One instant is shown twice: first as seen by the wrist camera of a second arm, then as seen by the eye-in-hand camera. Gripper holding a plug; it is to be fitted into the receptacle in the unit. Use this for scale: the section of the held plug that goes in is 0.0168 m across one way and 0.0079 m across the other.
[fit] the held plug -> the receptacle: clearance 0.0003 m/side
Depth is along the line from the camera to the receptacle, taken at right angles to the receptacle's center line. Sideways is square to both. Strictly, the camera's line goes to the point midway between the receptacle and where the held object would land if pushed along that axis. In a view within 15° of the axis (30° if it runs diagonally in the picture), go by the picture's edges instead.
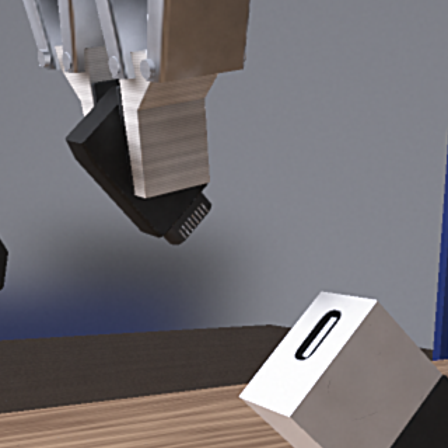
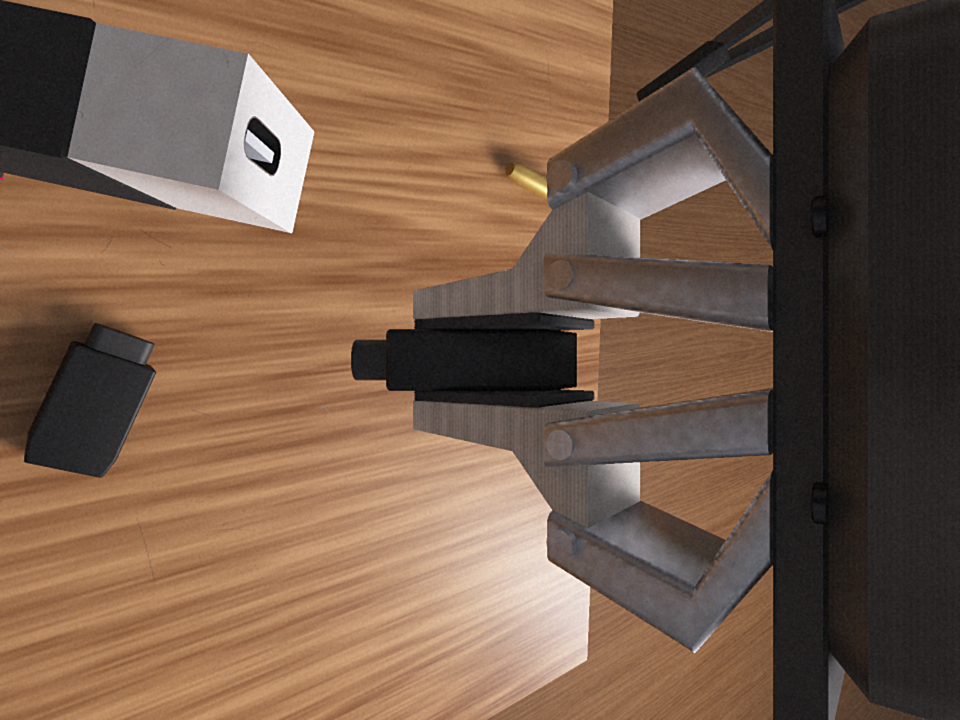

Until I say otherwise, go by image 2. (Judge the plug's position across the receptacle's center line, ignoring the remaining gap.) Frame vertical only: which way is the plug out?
Toward the bottom
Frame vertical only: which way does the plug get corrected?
Toward the top
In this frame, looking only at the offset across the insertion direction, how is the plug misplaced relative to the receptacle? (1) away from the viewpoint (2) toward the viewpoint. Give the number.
2
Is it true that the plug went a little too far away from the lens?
No
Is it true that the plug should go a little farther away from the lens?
Yes
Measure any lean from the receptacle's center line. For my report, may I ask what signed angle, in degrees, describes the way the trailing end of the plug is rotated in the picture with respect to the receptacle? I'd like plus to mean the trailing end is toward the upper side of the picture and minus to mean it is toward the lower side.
+12°
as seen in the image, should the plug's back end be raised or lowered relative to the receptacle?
it should be lowered.
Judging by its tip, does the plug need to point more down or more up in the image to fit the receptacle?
up
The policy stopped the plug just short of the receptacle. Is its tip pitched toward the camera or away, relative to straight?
Its tip is pitched toward the camera.
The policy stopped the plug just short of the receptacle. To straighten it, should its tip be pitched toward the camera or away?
Its tip should be pitched away from the camera.
